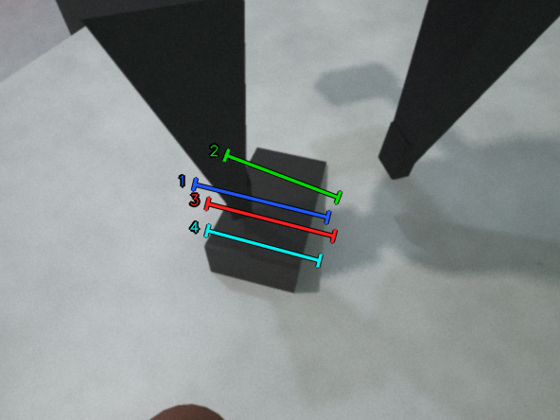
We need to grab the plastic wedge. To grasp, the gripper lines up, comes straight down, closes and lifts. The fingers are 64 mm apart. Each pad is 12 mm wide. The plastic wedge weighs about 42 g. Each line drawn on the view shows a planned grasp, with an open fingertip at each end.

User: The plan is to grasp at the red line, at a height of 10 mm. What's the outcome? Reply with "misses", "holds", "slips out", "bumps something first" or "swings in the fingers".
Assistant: holds
